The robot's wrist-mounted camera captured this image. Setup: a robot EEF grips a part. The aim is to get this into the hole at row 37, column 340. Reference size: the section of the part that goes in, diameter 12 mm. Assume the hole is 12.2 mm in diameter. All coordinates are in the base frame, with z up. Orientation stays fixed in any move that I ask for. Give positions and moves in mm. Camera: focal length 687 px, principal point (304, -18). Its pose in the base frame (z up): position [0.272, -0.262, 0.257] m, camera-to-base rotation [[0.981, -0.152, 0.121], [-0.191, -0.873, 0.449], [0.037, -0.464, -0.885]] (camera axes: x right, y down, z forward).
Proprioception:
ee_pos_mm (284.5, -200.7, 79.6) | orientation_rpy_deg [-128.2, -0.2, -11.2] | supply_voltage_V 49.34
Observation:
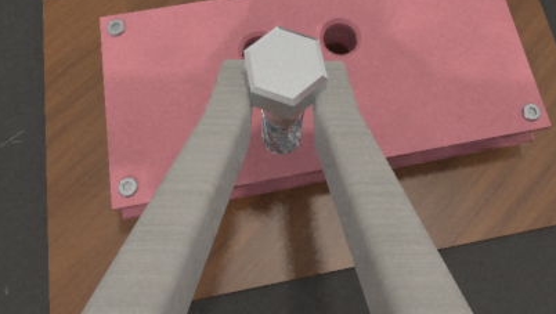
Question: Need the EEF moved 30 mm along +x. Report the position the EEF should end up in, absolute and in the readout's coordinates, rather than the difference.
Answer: (314.5, -200.7, 79.6)
